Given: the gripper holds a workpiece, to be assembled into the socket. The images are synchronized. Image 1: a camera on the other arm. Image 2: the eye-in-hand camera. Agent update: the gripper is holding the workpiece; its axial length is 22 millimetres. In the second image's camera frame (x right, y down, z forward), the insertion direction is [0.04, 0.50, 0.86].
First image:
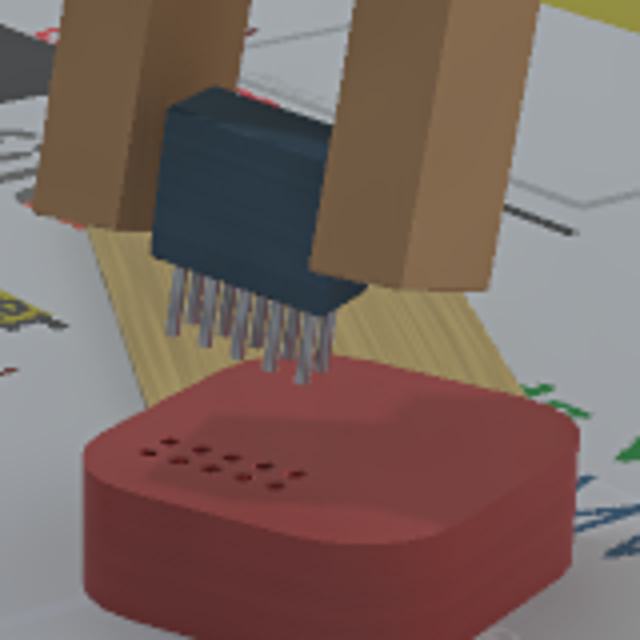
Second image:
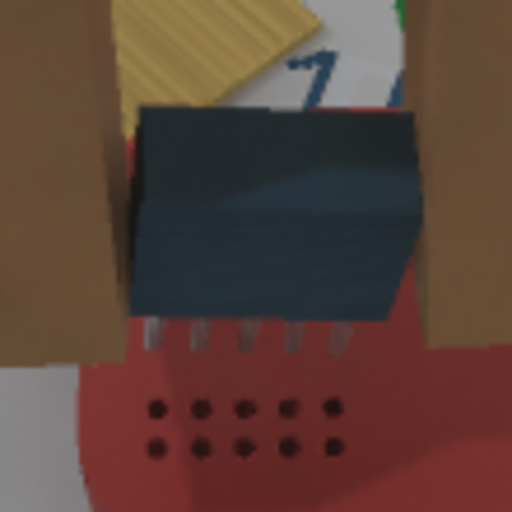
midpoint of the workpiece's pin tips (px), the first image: (246, 351)
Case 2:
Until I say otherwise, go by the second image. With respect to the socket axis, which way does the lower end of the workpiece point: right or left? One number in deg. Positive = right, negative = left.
-8
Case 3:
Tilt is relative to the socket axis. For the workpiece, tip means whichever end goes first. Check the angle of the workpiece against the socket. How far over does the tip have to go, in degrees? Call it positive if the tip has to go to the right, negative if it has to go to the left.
+8°
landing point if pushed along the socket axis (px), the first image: (244, 451)
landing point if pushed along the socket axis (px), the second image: (247, 386)
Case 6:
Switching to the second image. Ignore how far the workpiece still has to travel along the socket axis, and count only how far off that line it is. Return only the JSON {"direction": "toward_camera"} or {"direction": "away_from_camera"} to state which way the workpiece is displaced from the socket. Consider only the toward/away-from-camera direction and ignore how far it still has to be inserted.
{"direction": "away_from_camera"}
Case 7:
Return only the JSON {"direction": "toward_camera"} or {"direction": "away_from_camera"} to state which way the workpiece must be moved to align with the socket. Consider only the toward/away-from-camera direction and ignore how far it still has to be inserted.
{"direction": "toward_camera"}
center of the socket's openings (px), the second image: (244, 427)
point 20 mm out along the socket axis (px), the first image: (224, 257)
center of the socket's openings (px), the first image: (221, 462)
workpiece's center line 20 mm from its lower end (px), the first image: (274, 149)
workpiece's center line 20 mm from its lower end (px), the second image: (276, 176)
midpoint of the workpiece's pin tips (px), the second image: (244, 325)
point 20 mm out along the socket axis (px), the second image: (237, 298)
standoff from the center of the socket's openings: 10 mm
